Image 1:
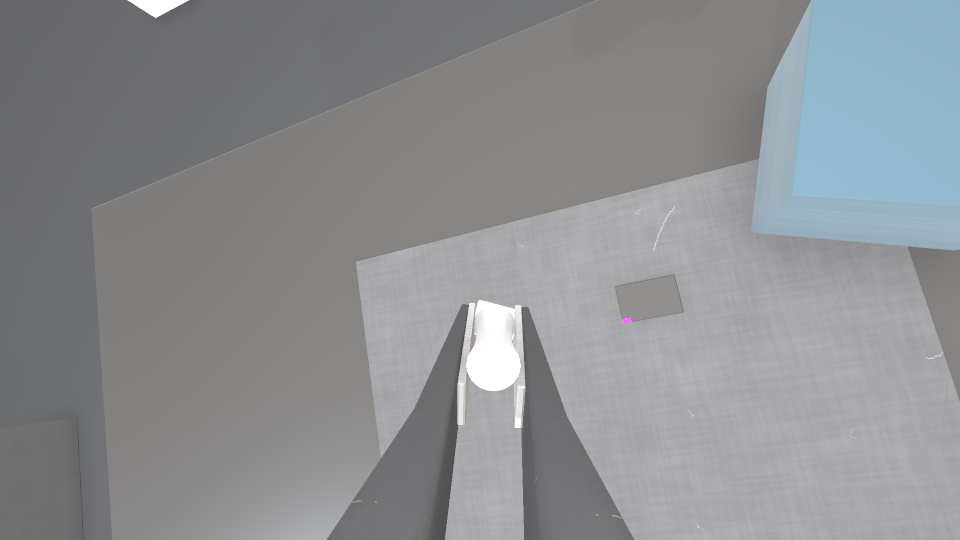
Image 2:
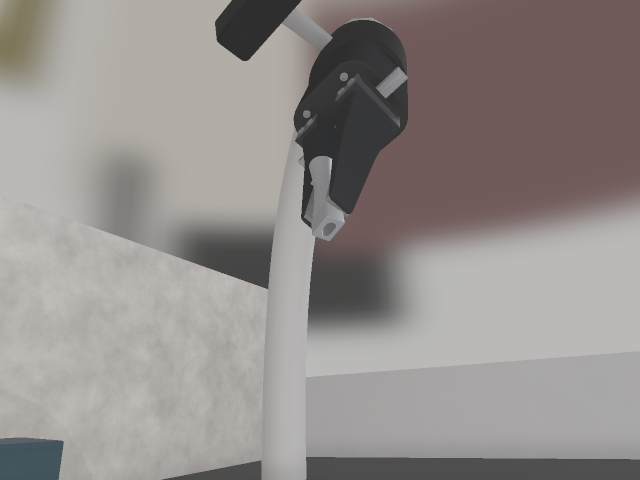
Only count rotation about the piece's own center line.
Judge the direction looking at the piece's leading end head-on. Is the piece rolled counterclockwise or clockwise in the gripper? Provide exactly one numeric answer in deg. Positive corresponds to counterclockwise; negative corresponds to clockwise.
12.4
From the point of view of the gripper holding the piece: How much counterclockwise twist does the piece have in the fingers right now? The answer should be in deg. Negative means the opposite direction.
-12.4
